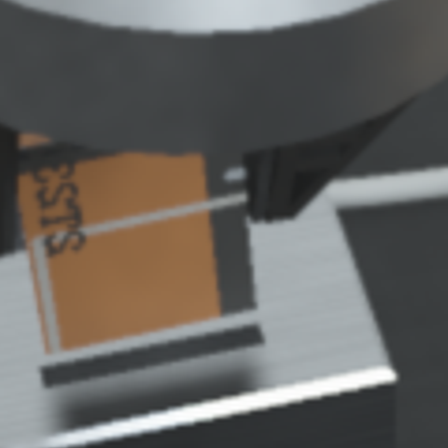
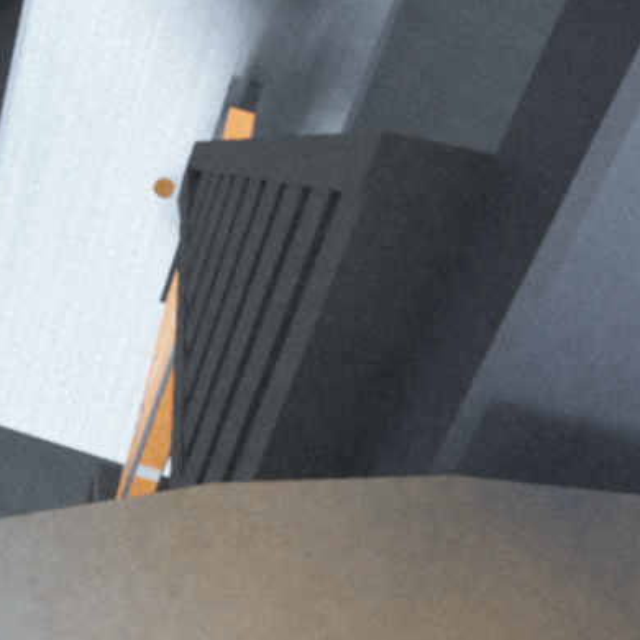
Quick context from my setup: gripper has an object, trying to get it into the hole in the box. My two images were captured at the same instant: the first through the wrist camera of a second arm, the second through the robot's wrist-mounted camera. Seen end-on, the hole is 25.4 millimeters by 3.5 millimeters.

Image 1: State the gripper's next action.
It's lined up and straight, so guide it straight in.
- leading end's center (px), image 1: (150, 326)
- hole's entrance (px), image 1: (152, 355)
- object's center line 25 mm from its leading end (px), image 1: (129, 167)
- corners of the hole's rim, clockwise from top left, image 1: (38, 366), (259, 322), (265, 344), (43, 389)
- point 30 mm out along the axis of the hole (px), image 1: (132, 158)
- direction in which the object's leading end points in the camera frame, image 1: [0.07, 0.78, 0.62]
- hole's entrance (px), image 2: (210, 201)
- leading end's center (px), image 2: (203, 224)
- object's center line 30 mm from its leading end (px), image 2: (155, 446)
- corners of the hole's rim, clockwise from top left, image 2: (232, 74), (270, 85), (192, 312), (158, 301)
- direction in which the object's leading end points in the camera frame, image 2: [0.20, -0.63, 0.75]
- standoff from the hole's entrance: 4 mm
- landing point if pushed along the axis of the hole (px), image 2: (210, 199)
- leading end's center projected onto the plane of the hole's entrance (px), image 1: (153, 354)
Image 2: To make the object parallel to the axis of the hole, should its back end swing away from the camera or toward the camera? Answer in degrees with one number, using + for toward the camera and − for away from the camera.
1.5
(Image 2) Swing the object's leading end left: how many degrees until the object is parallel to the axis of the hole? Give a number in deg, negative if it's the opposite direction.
-1.5
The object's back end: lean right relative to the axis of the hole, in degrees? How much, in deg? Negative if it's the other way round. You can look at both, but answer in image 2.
1.5
